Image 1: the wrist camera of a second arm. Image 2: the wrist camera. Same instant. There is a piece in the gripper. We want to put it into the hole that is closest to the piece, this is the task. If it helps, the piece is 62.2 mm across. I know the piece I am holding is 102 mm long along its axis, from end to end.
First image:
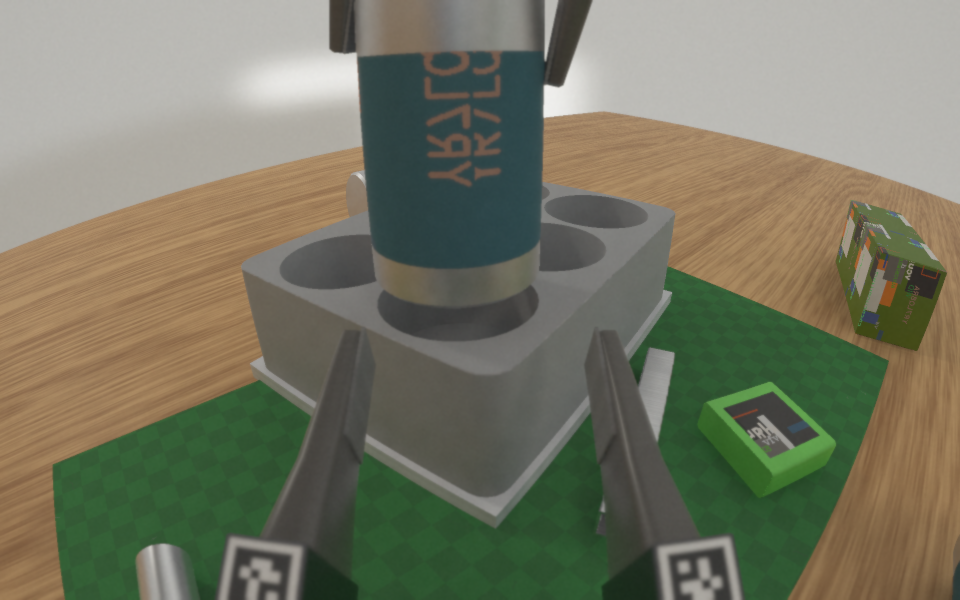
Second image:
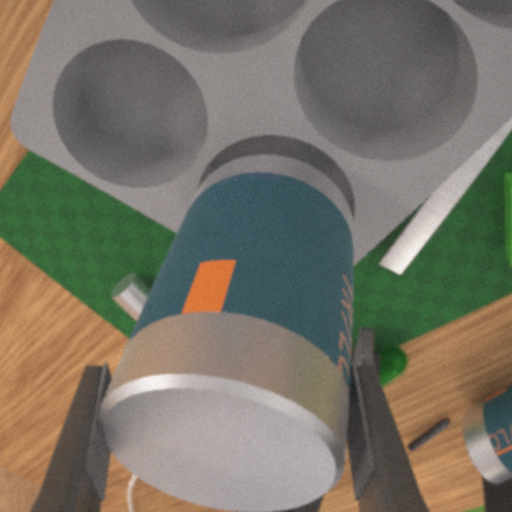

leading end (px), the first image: (457, 271)
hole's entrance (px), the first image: (457, 297)
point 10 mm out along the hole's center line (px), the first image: (457, 274)
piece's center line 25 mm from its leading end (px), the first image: (454, 208)
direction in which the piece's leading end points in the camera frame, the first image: [0.01, 0.88, 0.48]
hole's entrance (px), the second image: (275, 207)
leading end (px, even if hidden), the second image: (271, 225)
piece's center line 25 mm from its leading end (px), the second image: (262, 265)
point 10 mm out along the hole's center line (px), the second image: (272, 221)
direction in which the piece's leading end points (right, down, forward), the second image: [0.19, -0.71, 0.67]
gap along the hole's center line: 11.8 mm
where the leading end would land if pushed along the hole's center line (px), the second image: (275, 209)
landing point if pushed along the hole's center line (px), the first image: (457, 298)
